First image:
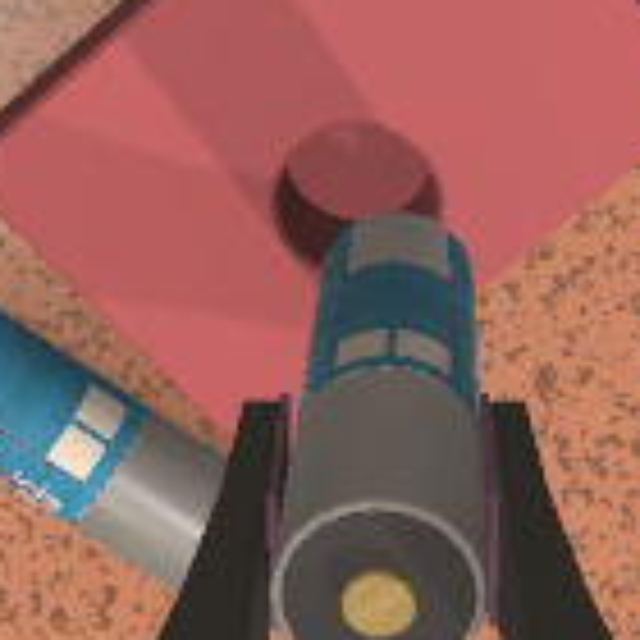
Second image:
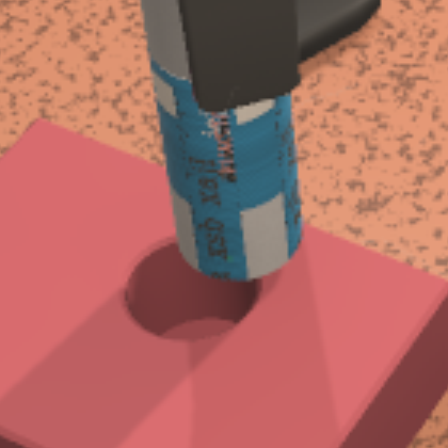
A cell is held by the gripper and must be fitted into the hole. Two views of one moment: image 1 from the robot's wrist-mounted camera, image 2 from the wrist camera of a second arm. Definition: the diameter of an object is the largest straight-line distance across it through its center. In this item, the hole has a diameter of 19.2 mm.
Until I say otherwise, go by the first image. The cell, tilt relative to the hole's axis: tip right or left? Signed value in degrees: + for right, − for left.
2
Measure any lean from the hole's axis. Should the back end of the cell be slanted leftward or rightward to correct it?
It should be slanted rightward.
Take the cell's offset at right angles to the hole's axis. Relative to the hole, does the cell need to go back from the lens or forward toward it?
Forward toward the lens, 8.9 mm.
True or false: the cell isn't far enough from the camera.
False
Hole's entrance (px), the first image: (357, 203)
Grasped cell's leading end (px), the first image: (397, 281)
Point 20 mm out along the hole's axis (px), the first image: (354, 271)
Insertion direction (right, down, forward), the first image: [-0.01, -0.33, 0.94]
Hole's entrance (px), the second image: (191, 285)
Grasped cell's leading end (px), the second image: (240, 233)
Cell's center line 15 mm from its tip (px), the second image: (231, 164)
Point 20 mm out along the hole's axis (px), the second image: (176, 189)
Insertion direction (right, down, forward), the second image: [0.03, 0.72, 0.69]
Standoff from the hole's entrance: 2.6 mm
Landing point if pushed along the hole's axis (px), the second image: (241, 245)
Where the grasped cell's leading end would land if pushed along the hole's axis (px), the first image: (397, 273)
